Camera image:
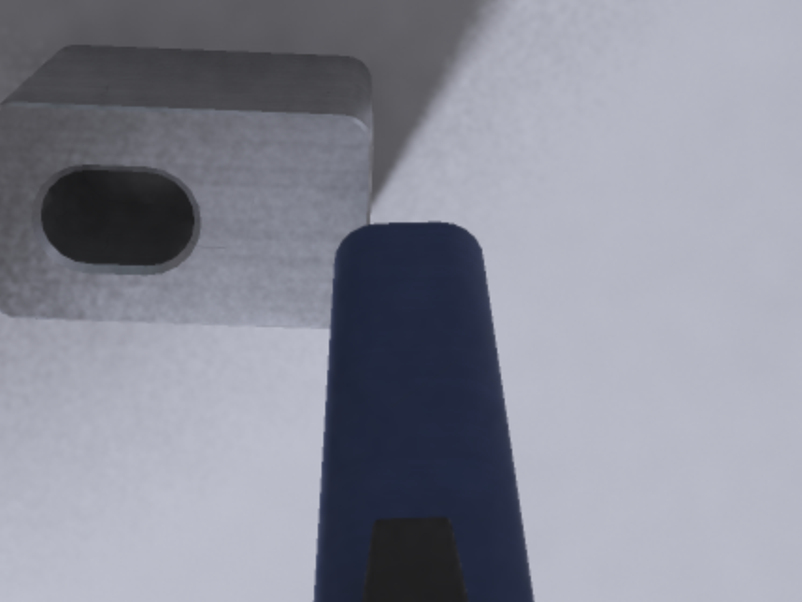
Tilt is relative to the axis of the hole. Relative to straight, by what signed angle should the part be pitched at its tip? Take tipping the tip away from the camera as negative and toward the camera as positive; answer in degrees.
-8°
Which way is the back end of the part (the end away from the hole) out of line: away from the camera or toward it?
Away from the camera
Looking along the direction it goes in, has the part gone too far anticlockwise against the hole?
Yes
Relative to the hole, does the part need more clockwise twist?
Yes.
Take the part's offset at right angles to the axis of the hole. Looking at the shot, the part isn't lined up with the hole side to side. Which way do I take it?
Left
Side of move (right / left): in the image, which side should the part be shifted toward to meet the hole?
Left
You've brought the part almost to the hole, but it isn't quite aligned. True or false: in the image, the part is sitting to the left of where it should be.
False
